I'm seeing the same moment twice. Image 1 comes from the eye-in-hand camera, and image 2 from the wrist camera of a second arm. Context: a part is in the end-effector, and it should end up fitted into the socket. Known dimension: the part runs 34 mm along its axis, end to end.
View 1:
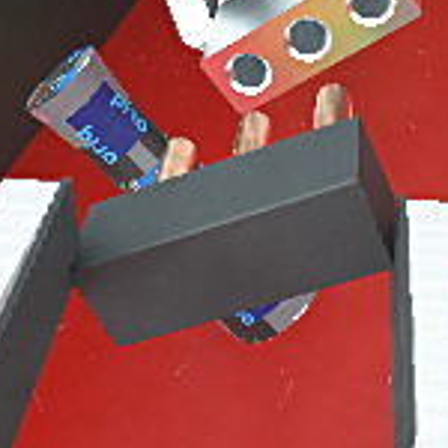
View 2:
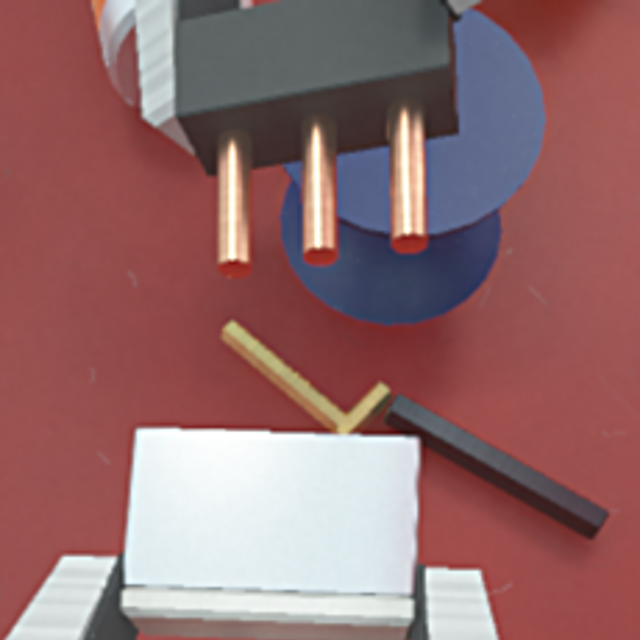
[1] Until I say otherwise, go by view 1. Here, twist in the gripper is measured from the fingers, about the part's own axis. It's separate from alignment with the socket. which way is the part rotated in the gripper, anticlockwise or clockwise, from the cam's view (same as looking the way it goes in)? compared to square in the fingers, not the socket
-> anticlockwise
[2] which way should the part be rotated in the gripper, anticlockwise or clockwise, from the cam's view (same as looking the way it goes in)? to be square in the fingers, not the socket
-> clockwise
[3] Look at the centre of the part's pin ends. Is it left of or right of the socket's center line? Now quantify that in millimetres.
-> 5.3 mm left
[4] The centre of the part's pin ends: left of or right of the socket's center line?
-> Left
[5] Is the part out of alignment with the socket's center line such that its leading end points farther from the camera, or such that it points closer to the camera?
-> Farther
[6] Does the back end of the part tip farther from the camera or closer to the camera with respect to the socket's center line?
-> Closer
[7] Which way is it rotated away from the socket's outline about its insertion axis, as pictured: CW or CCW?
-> CW
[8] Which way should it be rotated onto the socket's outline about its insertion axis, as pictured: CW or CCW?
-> CCW
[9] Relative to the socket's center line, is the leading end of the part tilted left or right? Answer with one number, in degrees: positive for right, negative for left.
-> -1
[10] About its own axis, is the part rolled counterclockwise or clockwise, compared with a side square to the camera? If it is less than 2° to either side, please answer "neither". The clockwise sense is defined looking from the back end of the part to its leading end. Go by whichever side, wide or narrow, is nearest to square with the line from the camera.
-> Counterclockwise
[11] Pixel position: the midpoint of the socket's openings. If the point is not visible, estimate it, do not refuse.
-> (307, 39)
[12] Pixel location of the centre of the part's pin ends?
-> (255, 126)
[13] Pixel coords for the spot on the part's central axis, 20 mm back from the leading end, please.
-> (240, 204)
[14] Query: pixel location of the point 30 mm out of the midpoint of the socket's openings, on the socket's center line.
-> (290, 143)
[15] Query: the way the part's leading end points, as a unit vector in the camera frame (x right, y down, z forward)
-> [0.06, -0.61, 0.79]
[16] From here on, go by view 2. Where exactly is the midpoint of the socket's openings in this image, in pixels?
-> (280, 453)
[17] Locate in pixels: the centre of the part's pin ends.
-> (320, 256)
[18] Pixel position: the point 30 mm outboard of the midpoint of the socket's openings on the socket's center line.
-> (292, 250)
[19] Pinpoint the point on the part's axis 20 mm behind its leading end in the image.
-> (318, 121)
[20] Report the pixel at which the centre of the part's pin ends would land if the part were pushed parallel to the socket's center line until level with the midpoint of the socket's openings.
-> (310, 443)
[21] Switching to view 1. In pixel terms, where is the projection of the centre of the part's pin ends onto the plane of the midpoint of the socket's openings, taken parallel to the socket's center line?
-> (274, 35)
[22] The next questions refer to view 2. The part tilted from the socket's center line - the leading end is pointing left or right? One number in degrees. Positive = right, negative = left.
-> 3
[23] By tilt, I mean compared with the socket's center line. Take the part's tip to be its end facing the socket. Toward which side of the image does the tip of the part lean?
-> Right
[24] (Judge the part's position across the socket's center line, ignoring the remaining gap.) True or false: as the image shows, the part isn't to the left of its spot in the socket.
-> True
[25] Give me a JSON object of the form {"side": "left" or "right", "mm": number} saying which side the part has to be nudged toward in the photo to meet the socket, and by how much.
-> {"side": "left", "mm": 3.8}
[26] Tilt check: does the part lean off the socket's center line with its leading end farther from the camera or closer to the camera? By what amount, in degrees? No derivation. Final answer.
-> 2° farther
